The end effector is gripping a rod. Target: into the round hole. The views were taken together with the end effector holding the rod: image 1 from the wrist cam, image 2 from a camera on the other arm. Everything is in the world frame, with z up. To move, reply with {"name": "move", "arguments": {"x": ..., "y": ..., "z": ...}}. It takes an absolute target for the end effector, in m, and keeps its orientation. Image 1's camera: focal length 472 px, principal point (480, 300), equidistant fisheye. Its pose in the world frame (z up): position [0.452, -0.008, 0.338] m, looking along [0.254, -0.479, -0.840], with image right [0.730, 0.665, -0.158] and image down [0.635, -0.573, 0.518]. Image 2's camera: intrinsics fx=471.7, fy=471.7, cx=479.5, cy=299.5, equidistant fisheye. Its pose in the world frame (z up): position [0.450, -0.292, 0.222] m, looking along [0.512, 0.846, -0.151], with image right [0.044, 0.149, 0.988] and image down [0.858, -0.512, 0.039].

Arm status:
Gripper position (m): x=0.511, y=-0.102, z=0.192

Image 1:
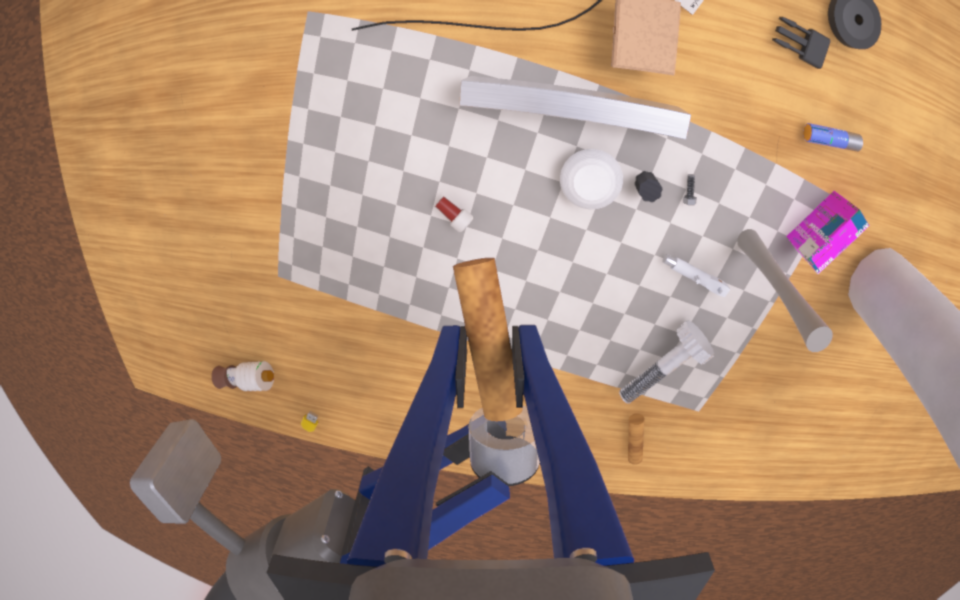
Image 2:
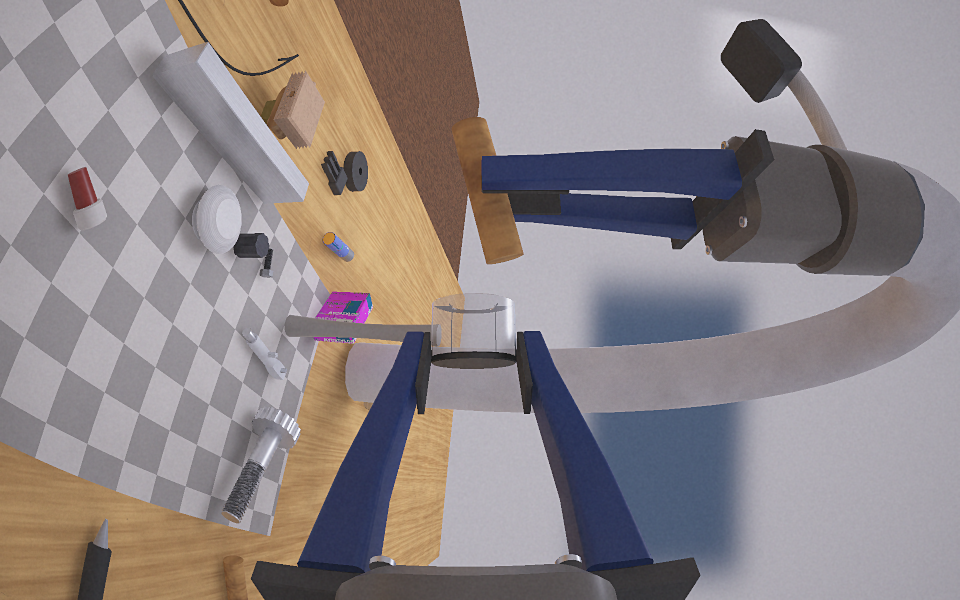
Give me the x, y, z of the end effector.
x=0.511, y=-0.102, z=0.192

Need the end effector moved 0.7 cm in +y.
{"name": "move", "arguments": {"x": 0.511, "y": -0.095, "z": 0.192}}
